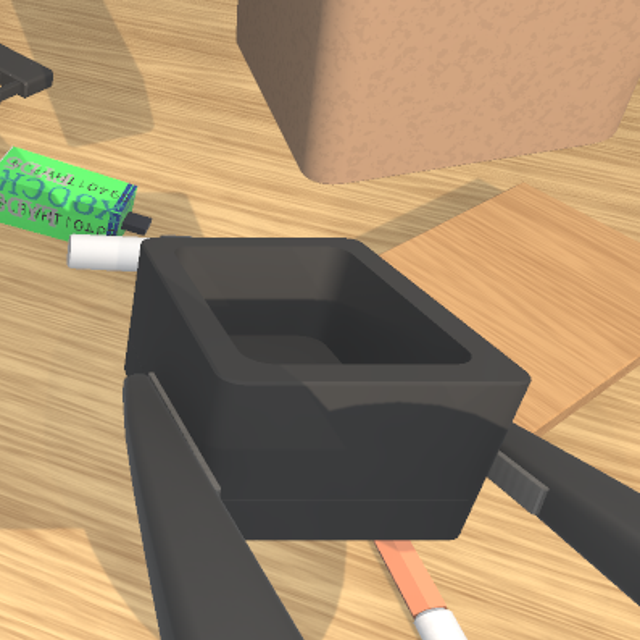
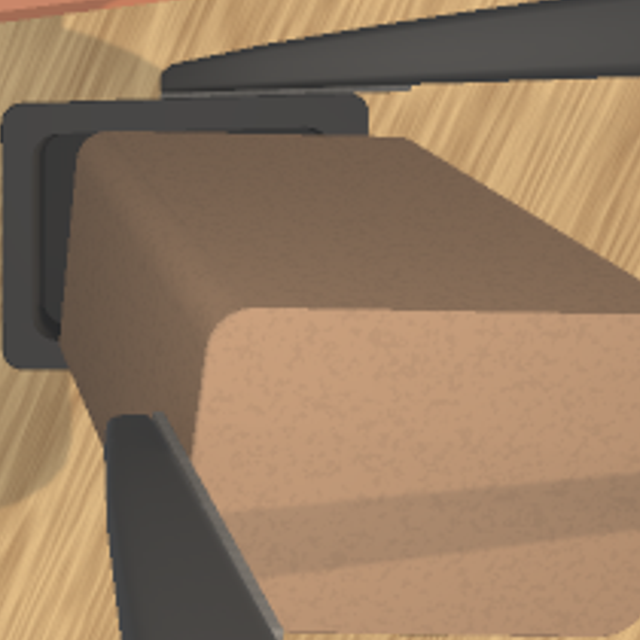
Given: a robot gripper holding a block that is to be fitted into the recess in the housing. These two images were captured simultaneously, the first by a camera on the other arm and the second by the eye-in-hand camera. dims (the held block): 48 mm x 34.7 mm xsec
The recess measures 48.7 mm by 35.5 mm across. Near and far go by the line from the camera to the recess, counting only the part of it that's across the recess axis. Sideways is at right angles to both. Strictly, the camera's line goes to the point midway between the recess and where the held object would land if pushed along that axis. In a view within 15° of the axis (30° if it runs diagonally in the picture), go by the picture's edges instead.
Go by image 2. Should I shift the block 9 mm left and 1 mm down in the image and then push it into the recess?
Not yet. Swing the block's back end 14 deg left and 12 deg up in the image, pivoting on its leading end. Twist it 4 deg counterclockwise, as seen from its back end. Then make that move, and push it straight in.

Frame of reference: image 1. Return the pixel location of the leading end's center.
(394, 76)

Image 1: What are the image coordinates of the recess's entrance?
(302, 296)

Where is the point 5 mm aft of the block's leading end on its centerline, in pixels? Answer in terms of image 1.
(400, 41)

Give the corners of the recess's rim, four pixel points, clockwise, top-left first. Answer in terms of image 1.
(169, 246), (342, 246), (484, 364), (247, 364)

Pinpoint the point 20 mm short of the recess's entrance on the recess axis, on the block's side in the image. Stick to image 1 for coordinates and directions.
(331, 183)

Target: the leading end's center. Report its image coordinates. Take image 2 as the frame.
(236, 255)

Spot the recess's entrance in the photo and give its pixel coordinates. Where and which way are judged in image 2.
(177, 237)

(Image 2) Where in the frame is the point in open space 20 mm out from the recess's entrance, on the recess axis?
(175, 248)

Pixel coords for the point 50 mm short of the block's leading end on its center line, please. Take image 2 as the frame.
(360, 395)

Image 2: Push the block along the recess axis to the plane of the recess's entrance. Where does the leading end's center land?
(230, 234)

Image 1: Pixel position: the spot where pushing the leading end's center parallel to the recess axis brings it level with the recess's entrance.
(325, 317)

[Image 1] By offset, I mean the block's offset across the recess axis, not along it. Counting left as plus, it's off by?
-4 mm

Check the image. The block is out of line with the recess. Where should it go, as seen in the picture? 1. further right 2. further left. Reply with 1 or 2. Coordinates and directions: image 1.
2
